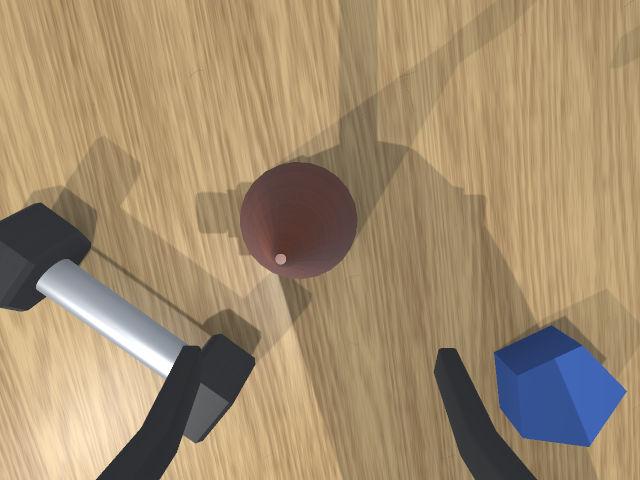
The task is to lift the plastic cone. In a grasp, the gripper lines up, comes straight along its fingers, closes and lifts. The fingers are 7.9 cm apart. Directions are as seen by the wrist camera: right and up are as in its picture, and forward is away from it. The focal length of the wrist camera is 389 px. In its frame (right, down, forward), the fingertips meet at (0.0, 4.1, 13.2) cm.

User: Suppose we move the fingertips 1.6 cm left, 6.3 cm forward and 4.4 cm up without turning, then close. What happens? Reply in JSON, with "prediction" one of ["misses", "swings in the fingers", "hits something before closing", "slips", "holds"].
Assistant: {"prediction": "holds"}
